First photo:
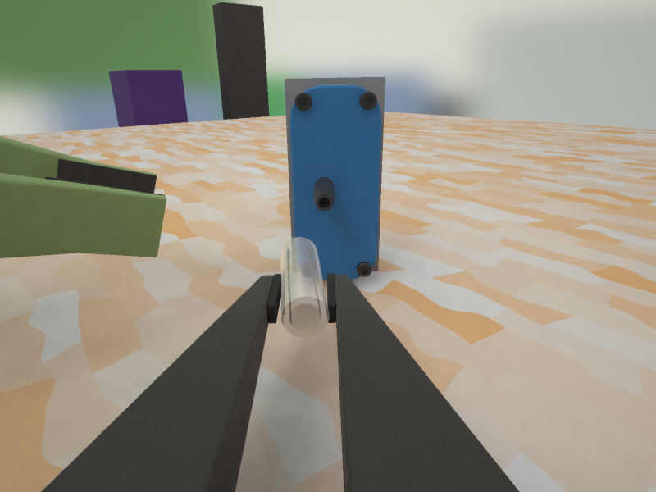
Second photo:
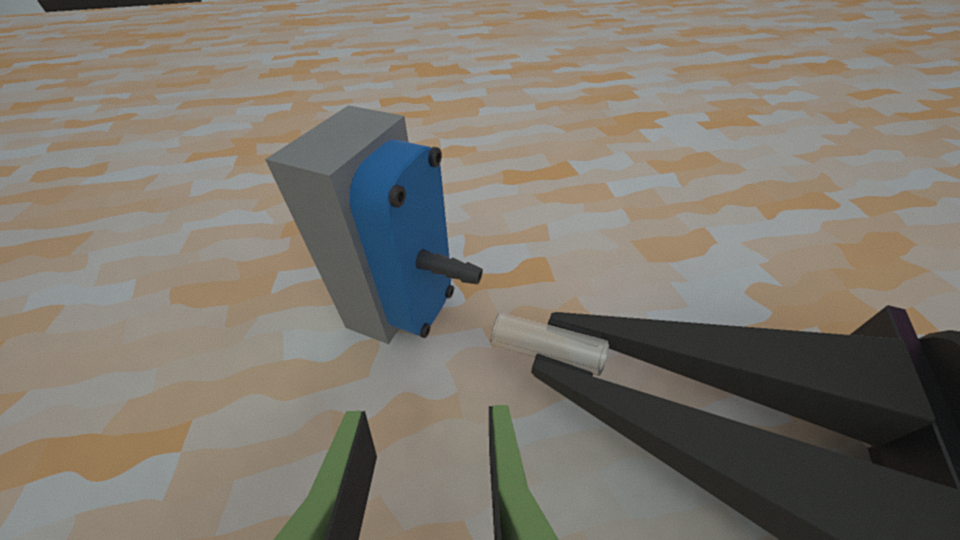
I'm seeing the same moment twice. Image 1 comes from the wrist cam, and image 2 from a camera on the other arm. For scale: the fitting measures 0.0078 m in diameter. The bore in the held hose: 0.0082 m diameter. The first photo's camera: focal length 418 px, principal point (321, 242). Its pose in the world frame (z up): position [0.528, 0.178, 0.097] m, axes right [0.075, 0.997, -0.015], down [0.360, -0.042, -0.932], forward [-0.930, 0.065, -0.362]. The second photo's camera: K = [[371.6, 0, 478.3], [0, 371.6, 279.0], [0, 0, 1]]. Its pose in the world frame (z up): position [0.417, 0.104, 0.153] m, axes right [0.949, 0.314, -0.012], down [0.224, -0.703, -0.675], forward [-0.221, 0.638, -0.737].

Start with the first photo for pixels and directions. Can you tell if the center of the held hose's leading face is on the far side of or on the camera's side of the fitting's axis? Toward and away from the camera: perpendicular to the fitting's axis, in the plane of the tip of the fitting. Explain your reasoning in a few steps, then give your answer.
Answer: The first photo: leading end at (299, 253), fitting at (324, 202)
The second photo: leading end at (494, 328), fitting at (479, 276)
Let g be the gap along the axis, d the offset away from the first photo's camera, and s the offset to the right in the first photo
s ≈ -7.3 mm
In the first photo it looks 17.1 mm out along the axis: 0.27 g + 0.96 d + 0.09 s = 17.1
In the second photo it looks 10.6 mm out along the axis: 0.96 g + 0.19 d + 0.2 s = 10.6
Solving: g = 9.4 mm, d = 15.8 mm
Answer: Far side
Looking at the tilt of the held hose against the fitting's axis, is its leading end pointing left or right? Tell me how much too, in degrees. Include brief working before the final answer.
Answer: Leading end at (299, 253)
30 mm back along its center line: (303, 299)
If it were straight, that would be at (293, 295)
The difference has a component of 10.9 px right
At about 3.64 px/mm, that's 10.9 / 3.64 = 3.0 mm
Its back end leans asin(3.0 / 30) = 6° that way, so its leading end points left
Answer: Left, 6 deg
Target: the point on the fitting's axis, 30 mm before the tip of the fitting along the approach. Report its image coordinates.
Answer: (324, 232)
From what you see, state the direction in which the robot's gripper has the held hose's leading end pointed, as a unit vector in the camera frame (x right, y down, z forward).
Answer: [-0.09, -0.40, 0.91]
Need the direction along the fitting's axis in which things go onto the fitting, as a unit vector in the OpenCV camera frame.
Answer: [0.00, -0.36, 0.93]
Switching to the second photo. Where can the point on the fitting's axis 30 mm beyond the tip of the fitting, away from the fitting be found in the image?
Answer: (562, 301)
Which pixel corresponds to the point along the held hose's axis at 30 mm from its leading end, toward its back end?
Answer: (577, 351)
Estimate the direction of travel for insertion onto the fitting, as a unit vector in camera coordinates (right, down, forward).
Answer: [-0.92, -0.28, 0.27]
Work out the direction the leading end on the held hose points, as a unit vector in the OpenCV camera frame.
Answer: [-0.95, -0.24, 0.18]
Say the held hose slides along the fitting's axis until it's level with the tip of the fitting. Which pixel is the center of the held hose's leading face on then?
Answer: (470, 320)
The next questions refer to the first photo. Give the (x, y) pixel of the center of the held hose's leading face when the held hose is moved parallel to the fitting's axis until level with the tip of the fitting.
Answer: (300, 243)
